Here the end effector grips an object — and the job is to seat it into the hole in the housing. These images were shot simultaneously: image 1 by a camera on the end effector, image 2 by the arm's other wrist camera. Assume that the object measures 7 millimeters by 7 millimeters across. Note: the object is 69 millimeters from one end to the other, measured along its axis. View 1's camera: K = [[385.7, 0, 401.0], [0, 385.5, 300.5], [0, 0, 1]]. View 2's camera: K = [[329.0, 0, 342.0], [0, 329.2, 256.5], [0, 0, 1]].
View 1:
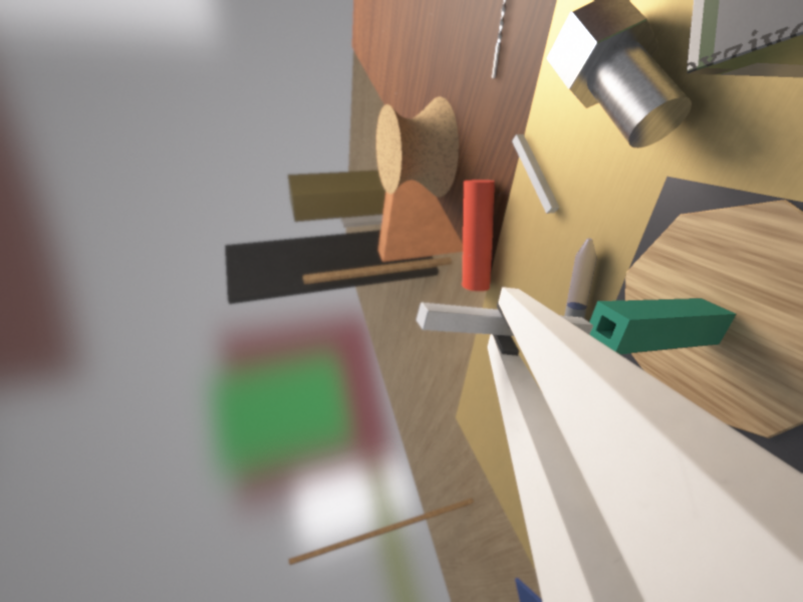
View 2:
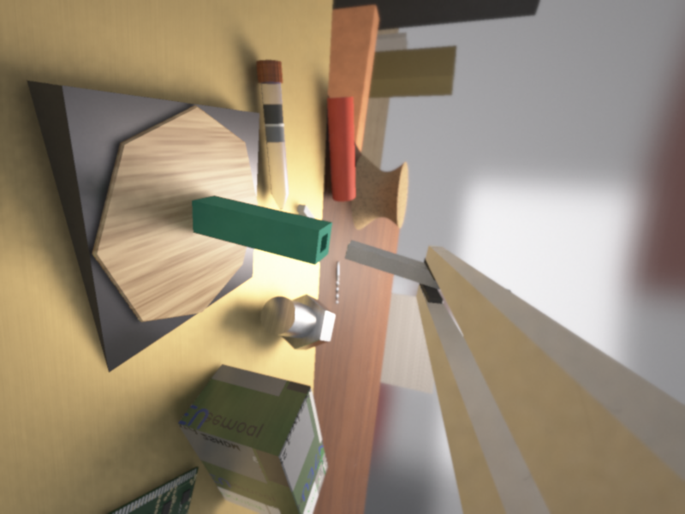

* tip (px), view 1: (584, 329)
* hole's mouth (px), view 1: (605, 327)
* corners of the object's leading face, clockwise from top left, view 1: (581, 317), (594, 325), (586, 341), (574, 332)
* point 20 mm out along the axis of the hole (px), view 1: (566, 330)
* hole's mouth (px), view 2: (324, 243)
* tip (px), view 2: (348, 249)
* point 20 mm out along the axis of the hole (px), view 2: (367, 253)
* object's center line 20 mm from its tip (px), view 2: (392, 263)
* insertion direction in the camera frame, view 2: [-0.94, -0.24, 0.25]
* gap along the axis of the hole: 11.4 mm
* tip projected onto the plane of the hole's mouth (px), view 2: (324, 243)
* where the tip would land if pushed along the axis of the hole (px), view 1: (605, 327)
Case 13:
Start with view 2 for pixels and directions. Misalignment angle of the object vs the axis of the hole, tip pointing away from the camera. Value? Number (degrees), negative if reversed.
-5
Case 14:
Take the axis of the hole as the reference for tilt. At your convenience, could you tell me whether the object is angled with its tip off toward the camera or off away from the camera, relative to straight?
Toward
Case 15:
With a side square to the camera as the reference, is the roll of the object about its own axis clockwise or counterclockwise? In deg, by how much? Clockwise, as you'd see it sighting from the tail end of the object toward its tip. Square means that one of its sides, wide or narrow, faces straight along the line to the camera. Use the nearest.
Hard to tell from this view: probably between 2° clockwise and 28° counterclockwise. A closer look or another angle would help.
